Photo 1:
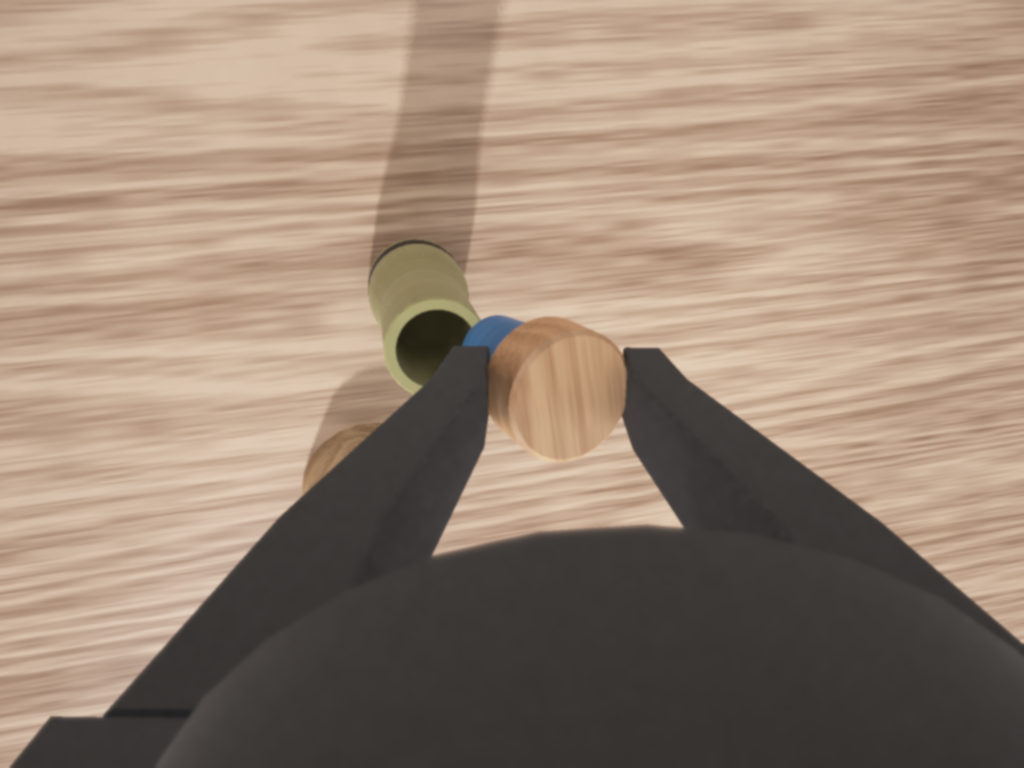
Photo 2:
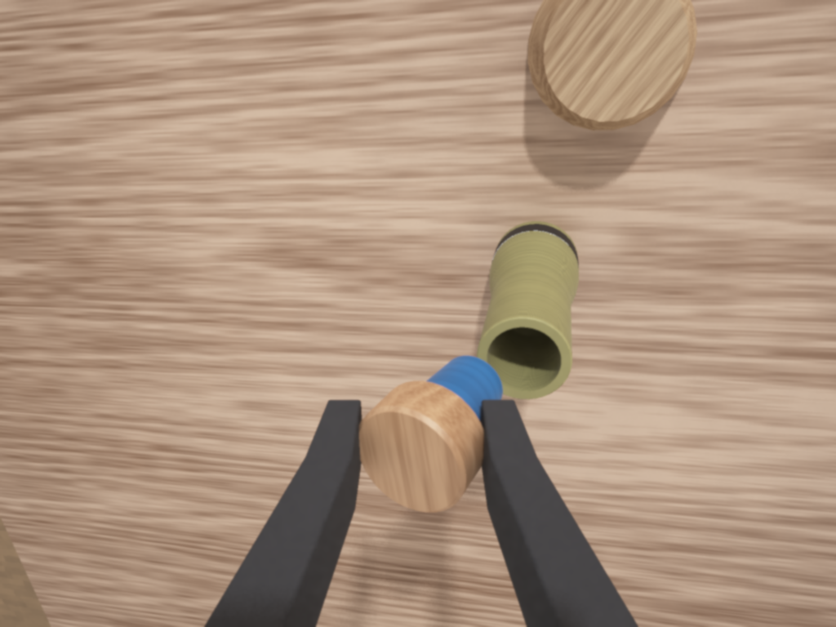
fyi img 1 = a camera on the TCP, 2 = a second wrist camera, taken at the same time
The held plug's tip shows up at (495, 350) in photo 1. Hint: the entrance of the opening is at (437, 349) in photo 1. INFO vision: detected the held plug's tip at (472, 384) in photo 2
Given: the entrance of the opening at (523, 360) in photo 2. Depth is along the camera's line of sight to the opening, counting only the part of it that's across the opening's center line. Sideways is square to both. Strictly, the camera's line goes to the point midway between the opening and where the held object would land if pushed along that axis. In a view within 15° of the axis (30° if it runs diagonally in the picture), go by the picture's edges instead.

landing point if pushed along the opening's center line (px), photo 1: (487, 337)
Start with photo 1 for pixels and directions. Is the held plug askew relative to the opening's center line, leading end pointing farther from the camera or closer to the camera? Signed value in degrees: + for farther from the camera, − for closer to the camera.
-6
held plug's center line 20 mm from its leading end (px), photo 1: (532, 373)
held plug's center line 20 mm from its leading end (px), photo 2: (441, 421)
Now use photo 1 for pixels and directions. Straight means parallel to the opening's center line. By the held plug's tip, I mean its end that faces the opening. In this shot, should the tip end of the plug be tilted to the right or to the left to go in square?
It should be tilted to the right.
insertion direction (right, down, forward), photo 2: [0.21, -0.42, 0.88]
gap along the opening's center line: 12.2 mm
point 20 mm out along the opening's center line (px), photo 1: (445, 373)
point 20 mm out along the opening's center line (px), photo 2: (519, 397)
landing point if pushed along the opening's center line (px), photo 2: (477, 363)
